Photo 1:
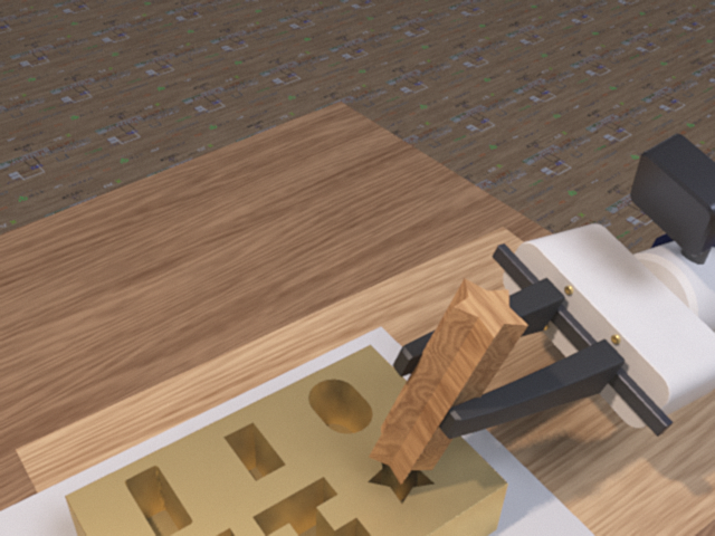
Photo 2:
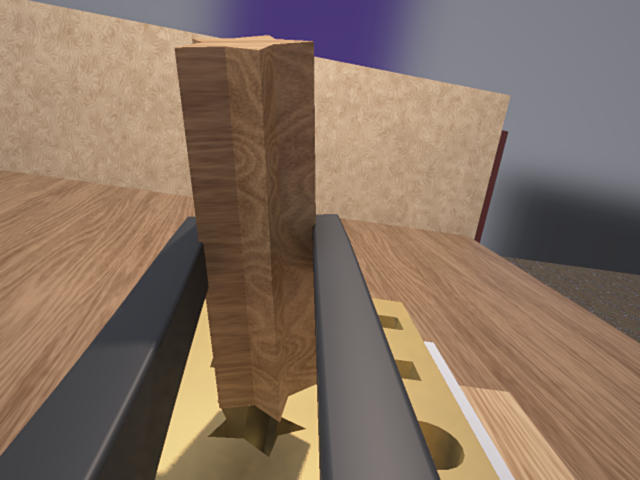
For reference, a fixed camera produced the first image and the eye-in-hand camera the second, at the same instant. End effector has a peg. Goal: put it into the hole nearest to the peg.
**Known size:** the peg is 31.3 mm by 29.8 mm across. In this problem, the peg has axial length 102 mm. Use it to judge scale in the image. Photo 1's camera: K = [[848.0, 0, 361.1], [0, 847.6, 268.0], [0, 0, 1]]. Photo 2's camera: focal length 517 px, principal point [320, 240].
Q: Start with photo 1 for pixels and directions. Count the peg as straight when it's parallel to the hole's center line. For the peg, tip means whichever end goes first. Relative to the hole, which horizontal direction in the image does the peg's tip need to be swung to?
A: Right
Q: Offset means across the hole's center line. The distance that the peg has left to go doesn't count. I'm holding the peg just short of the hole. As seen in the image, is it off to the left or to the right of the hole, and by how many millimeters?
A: To the left, 1 mm
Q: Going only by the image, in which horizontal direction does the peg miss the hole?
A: Leftward
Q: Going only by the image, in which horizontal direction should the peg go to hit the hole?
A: Rightward
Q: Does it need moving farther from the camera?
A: No.
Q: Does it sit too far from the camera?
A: Yes.
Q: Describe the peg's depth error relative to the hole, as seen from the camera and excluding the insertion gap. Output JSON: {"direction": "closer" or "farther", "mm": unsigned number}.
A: {"direction": "farther", "mm": 1}
